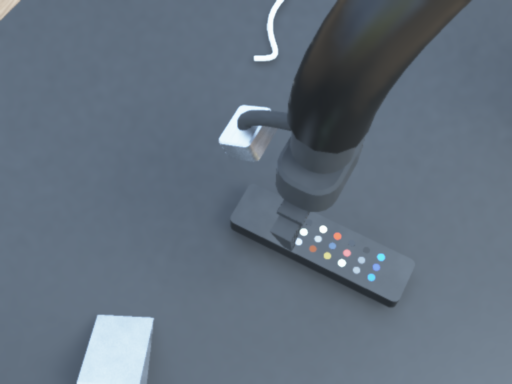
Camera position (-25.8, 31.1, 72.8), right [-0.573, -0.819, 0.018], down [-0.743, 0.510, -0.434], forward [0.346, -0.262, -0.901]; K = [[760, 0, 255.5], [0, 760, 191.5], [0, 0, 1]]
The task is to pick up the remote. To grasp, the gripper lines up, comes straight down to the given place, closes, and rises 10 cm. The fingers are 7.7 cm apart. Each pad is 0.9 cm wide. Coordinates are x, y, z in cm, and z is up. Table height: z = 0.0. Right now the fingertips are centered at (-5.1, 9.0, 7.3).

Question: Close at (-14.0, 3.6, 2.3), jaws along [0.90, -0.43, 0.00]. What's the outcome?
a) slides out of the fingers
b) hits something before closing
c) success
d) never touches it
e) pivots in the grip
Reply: d
